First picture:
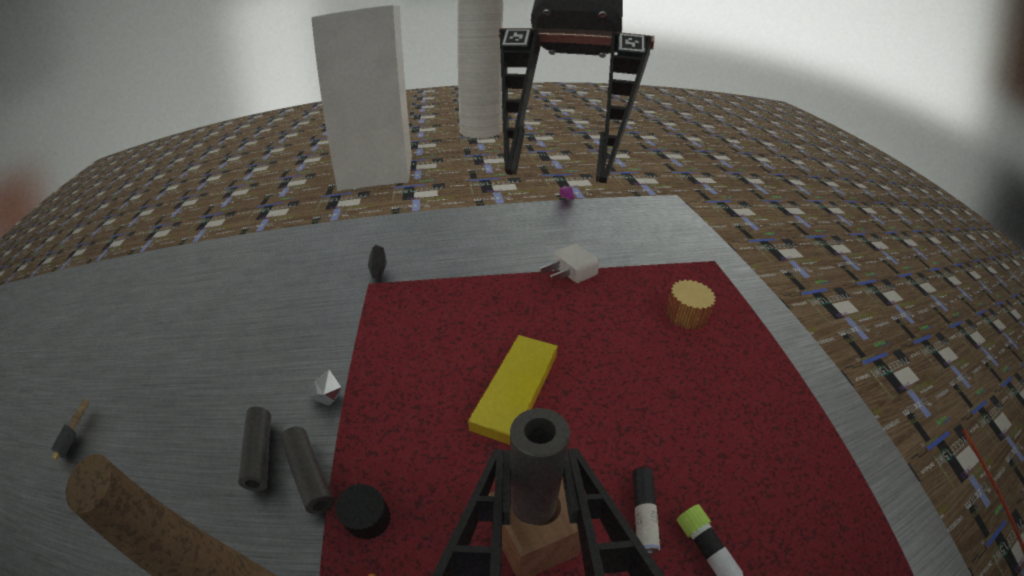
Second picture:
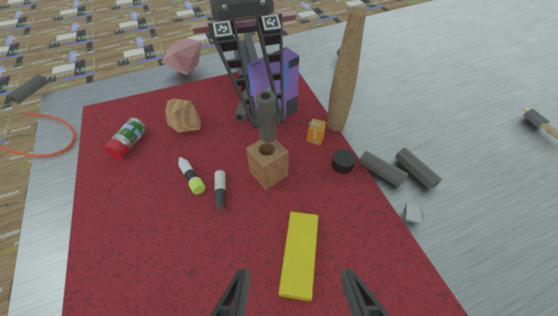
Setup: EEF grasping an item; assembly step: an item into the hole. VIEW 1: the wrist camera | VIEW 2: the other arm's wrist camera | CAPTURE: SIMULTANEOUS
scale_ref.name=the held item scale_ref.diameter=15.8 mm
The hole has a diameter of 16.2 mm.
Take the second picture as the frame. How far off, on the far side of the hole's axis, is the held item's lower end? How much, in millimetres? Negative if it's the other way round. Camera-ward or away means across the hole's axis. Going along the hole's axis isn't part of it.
5
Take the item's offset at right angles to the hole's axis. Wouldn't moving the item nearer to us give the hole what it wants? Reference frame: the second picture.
Yes
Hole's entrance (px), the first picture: (540, 506)
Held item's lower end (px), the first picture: (533, 504)
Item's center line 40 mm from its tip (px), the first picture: (538, 445)
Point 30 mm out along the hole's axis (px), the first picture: (544, 469)
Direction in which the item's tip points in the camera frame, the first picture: [0.01, 0.80, 0.60]
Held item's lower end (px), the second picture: (268, 136)
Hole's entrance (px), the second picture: (266, 149)
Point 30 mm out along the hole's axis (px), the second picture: (265, 127)
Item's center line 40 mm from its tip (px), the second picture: (266, 103)
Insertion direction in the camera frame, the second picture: [0.02, 0.62, 0.78]
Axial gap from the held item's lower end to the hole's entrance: 13 mm
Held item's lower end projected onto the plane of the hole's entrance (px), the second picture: (268, 145)
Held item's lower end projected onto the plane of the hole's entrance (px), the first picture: (532, 517)
